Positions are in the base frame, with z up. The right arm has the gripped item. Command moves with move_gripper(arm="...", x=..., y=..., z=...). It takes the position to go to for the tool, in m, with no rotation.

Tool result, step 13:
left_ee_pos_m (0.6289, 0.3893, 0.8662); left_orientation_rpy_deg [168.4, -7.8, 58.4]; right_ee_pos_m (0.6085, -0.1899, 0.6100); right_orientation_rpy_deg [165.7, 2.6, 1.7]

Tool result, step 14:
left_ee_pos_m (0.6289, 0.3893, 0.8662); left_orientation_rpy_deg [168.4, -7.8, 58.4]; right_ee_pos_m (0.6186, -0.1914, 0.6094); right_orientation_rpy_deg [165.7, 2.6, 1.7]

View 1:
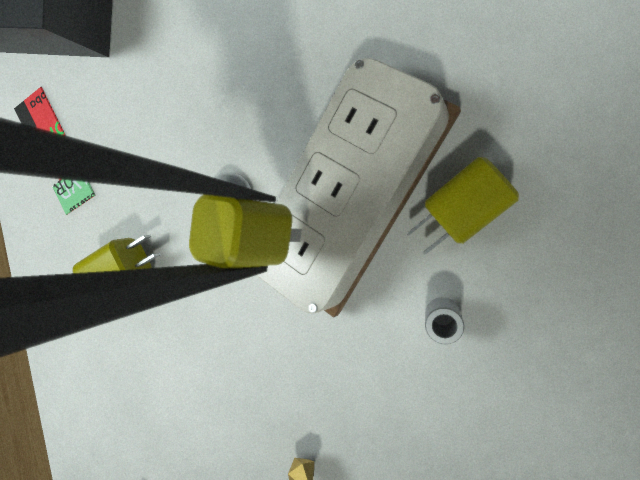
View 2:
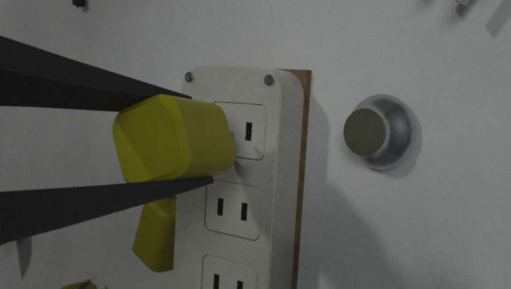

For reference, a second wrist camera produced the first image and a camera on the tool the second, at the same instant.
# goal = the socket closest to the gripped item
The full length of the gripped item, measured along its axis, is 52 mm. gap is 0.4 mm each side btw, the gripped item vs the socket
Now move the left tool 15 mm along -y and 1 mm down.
move_gripper(arm="left", x=0.6289, y=0.3743, z=0.8652)

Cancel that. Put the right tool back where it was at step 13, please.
move_gripper(arm="right", x=0.6085, y=-0.1899, z=0.6100)

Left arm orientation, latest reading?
[168.4, -7.8, 58.4]
